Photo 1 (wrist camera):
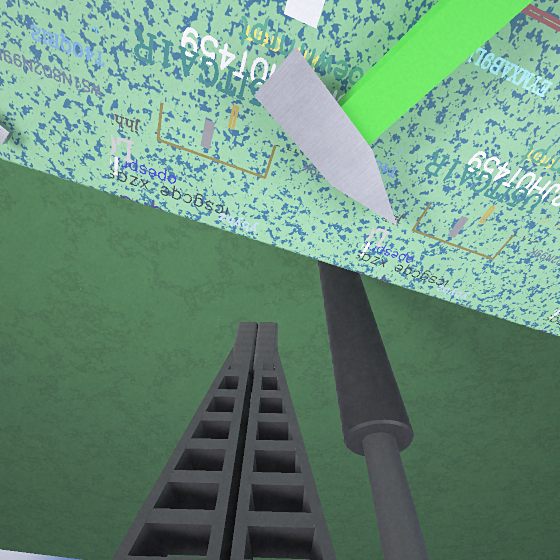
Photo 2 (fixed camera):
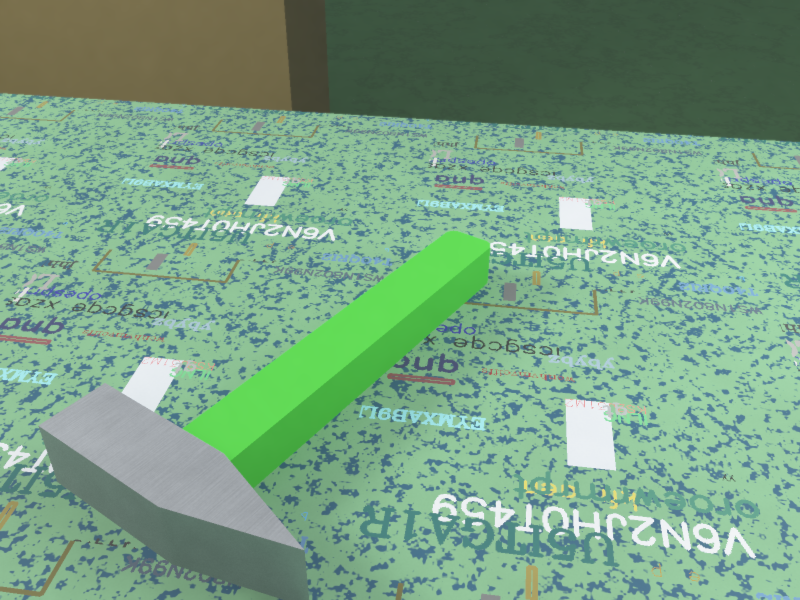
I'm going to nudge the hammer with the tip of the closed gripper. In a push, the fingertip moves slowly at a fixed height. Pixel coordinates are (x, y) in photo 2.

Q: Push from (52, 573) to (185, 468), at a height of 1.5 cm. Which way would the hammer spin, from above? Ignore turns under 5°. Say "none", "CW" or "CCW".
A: none

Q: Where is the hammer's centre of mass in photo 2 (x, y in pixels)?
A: (186, 467)
